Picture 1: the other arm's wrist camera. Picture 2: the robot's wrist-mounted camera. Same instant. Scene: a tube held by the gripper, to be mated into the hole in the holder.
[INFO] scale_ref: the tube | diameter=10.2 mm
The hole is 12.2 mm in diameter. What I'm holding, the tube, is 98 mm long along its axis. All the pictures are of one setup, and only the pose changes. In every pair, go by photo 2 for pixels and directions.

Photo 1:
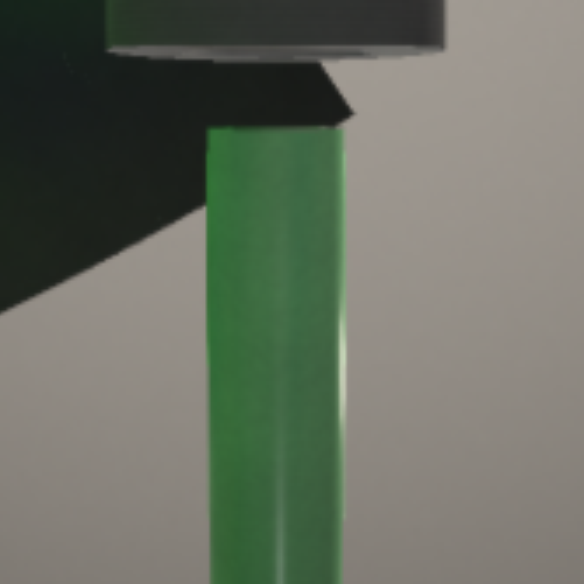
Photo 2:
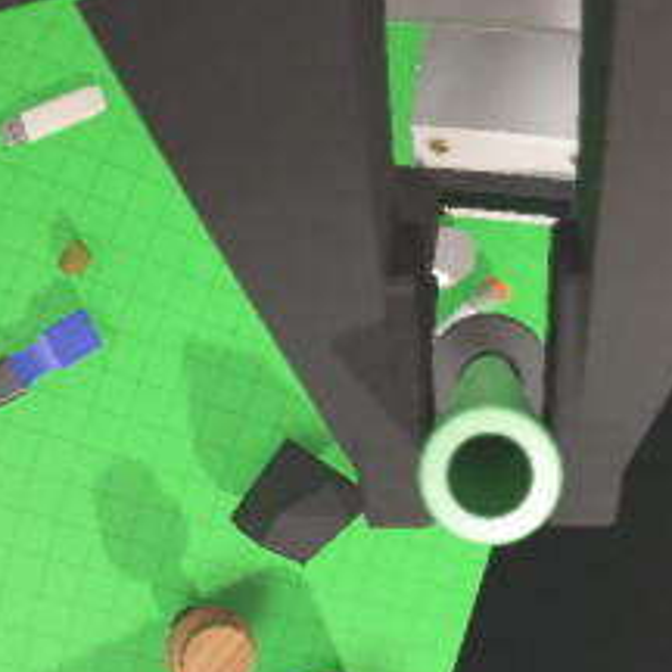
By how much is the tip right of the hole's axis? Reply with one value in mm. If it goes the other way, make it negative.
0.0
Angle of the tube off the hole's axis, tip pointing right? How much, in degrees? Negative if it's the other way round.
0.0
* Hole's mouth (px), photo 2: (488, 380)
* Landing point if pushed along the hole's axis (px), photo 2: (488, 380)

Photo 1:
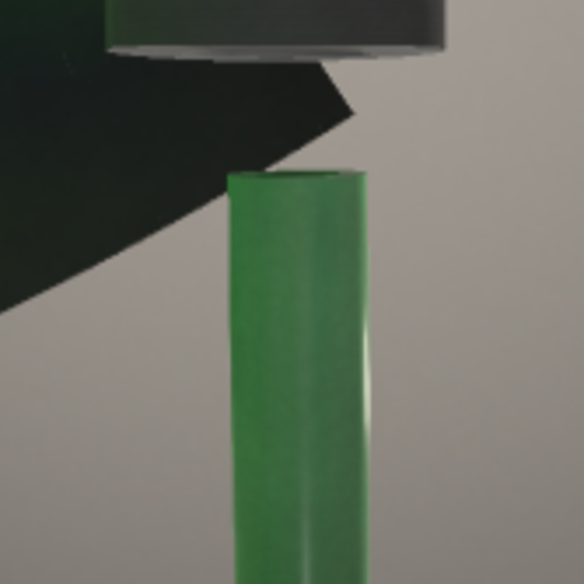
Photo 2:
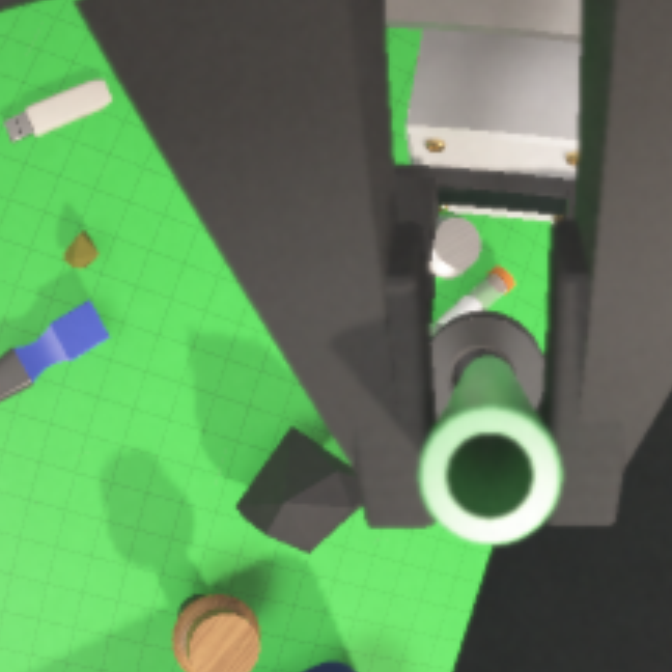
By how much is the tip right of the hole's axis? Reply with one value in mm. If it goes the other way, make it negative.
+1.6
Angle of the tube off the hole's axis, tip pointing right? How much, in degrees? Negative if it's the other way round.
-0.7
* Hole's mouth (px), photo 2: (481, 379)
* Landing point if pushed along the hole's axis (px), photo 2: (489, 378)

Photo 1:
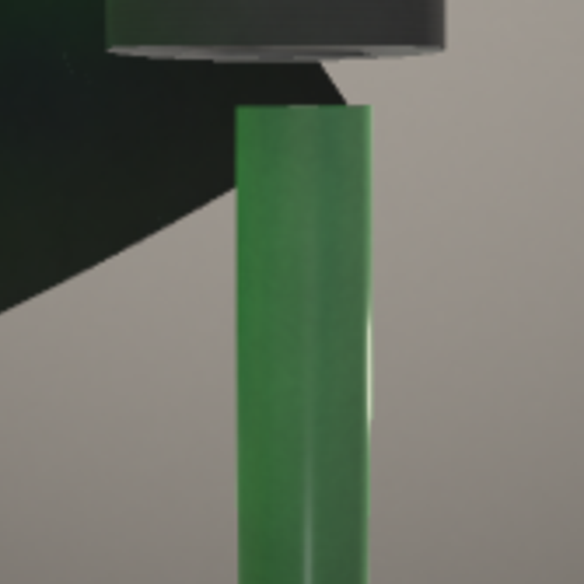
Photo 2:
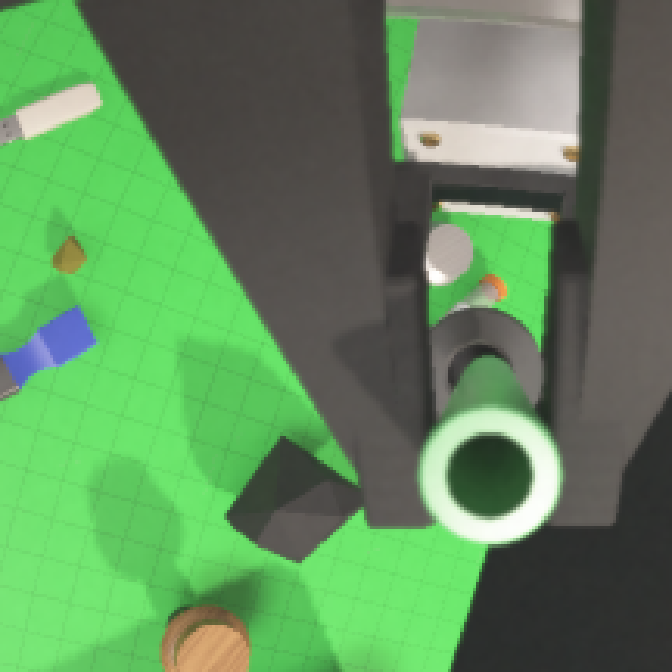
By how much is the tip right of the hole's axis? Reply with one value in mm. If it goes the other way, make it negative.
+2.0
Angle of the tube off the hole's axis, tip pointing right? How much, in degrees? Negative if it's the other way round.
0.0
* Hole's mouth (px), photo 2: (478, 375)
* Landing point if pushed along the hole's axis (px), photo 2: (488, 381)

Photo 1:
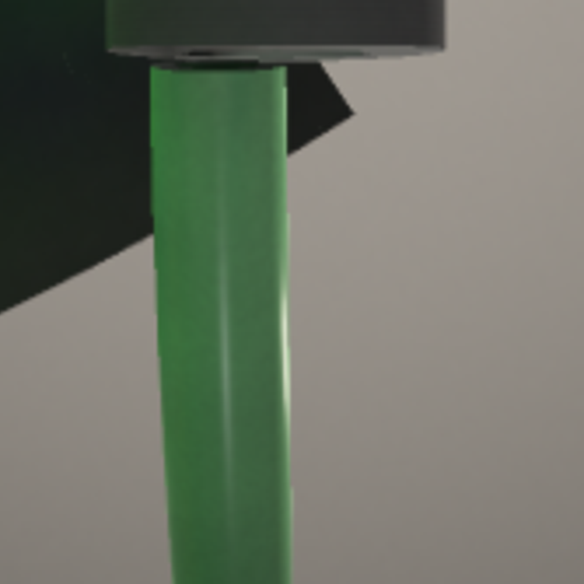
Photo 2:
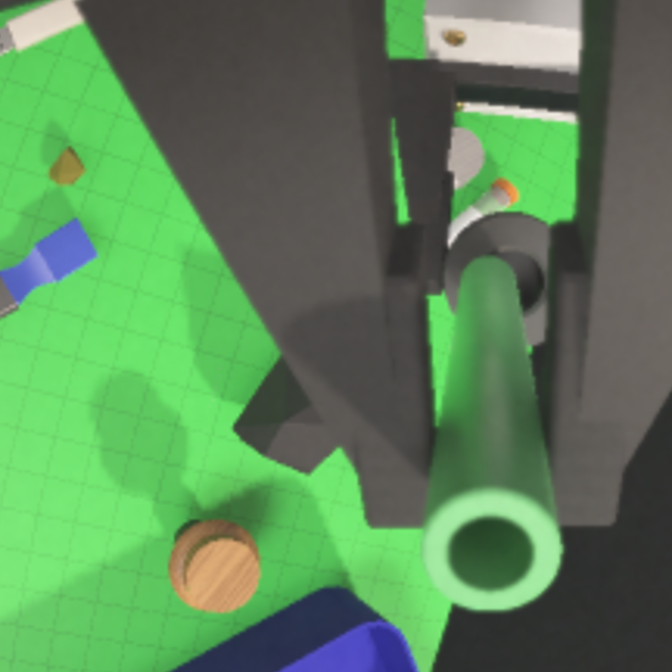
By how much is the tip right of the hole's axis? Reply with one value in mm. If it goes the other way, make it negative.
-4.4
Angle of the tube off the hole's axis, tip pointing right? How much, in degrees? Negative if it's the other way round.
-0.1
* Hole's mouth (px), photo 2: (512, 282)
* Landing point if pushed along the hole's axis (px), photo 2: (488, 282)

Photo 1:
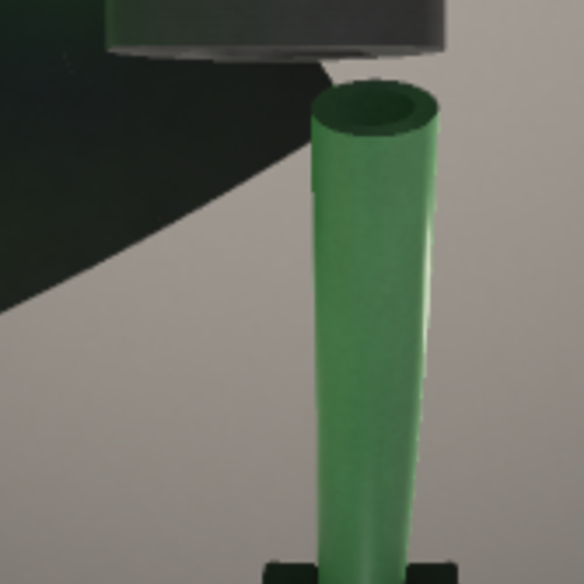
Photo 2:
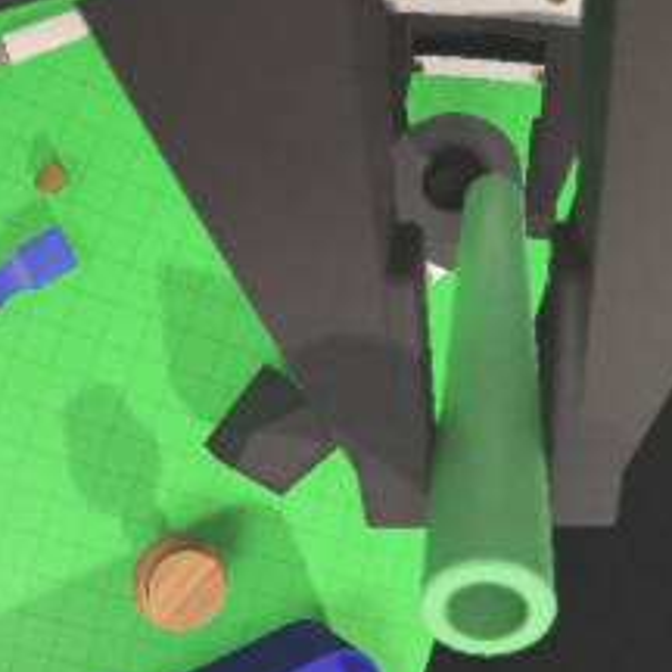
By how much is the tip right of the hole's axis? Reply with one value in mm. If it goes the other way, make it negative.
+7.3
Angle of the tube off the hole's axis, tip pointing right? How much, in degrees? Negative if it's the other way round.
+0.7
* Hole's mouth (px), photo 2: (453, 177)
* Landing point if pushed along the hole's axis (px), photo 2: (493, 204)
